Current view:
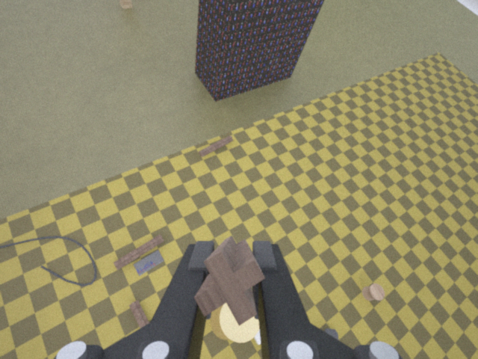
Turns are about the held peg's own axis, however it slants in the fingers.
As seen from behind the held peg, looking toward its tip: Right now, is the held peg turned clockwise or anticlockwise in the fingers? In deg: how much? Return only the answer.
anticlockwise, 31°
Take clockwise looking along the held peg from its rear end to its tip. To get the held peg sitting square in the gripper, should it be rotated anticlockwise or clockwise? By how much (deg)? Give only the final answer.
clockwise, 31°
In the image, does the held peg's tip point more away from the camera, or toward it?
away
